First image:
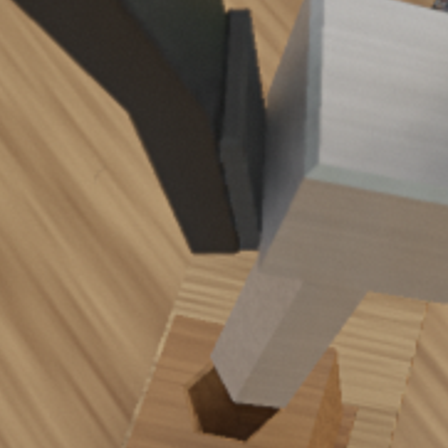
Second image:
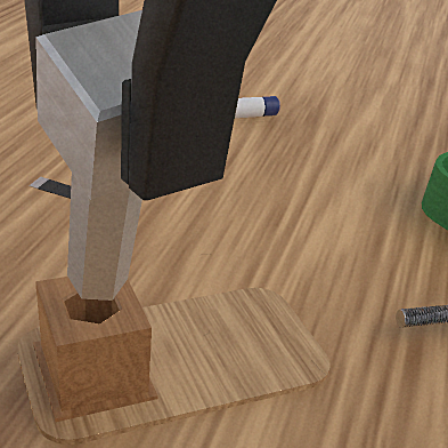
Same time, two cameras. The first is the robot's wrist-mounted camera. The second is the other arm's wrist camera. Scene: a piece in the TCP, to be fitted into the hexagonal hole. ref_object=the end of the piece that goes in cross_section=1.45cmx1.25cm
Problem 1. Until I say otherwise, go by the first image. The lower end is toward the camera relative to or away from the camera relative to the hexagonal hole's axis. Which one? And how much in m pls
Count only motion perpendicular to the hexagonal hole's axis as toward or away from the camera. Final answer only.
Toward, 0.0027 m
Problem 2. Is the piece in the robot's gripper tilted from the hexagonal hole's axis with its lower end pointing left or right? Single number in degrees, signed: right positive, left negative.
-17
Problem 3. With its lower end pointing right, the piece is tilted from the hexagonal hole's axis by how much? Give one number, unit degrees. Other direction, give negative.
-17
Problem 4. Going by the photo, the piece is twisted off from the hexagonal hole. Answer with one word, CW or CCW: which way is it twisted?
CCW
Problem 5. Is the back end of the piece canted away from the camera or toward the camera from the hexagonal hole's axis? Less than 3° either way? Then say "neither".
Toward
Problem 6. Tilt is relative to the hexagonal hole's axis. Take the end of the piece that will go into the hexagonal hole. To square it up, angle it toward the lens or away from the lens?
Toward the lens
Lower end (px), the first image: (261,363)
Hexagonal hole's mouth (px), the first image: (233,397)
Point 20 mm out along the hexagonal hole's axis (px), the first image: (213,330)
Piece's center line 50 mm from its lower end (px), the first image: (372,175)
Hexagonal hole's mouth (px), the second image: (91,303)
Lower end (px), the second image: (97,277)
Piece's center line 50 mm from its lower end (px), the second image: (115,122)
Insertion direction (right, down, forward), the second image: [-0.06, 0.77, 0.64]
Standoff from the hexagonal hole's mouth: 0.0128 m
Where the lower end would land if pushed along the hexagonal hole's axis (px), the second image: (98,317)
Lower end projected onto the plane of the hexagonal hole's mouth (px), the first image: (270,404)
